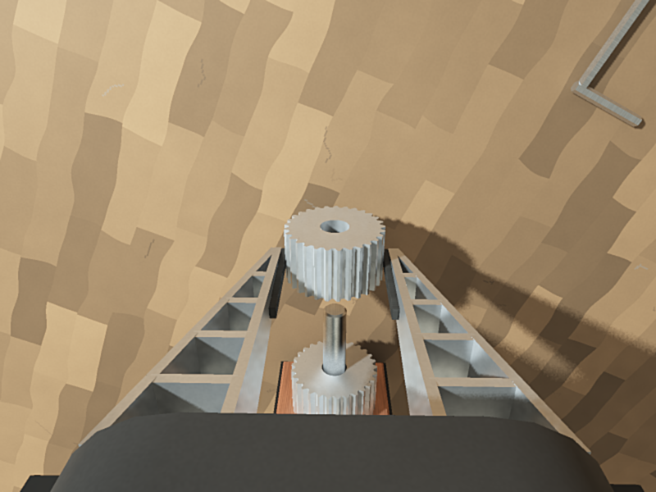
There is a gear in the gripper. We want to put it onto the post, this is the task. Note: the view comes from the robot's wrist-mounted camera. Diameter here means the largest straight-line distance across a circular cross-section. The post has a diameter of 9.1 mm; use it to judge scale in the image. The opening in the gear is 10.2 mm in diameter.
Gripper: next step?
It's lined up and straight, so guide it straight on.

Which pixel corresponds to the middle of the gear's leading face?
(334, 274)

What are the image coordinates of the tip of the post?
(334, 309)

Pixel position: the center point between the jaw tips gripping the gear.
(334, 252)

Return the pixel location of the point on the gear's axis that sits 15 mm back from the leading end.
(334, 237)

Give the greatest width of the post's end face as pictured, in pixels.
20 px

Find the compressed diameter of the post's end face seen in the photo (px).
12 px

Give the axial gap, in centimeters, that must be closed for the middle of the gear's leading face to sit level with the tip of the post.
1.55 cm

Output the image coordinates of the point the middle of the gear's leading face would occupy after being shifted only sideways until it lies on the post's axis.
(335, 274)

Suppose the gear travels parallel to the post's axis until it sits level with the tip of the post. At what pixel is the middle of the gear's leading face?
(333, 308)
